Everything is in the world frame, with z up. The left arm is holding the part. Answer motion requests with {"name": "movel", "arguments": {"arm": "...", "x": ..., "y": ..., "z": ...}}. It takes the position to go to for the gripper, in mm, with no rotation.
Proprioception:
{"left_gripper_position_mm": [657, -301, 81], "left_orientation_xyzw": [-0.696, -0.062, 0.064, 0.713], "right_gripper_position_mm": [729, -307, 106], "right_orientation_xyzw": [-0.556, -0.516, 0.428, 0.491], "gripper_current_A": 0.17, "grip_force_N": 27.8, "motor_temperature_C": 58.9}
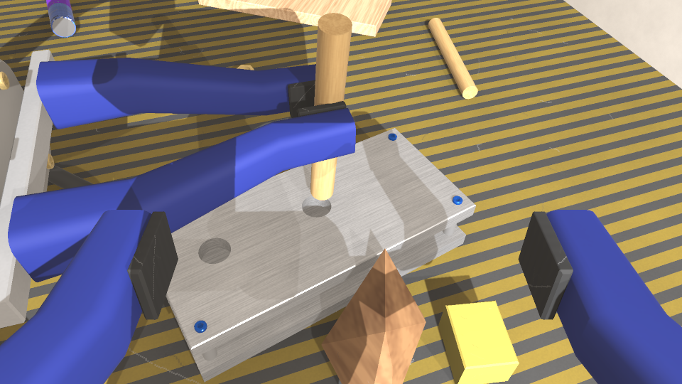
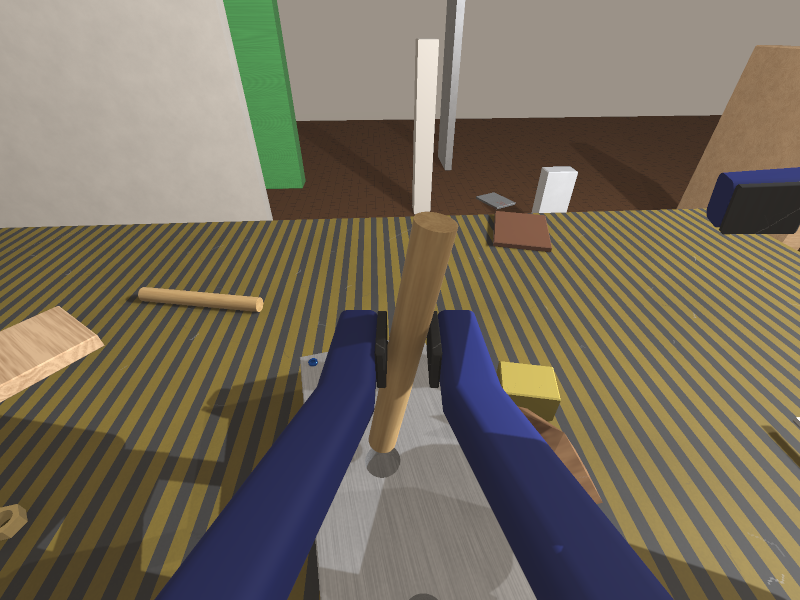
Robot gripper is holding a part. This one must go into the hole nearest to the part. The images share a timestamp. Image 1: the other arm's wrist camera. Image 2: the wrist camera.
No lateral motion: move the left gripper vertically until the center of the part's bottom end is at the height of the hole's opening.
{"name": "movel", "arguments": {"arm": "left", "x": 657, "y": -301, "z": 72}}
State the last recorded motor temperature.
58.9 C
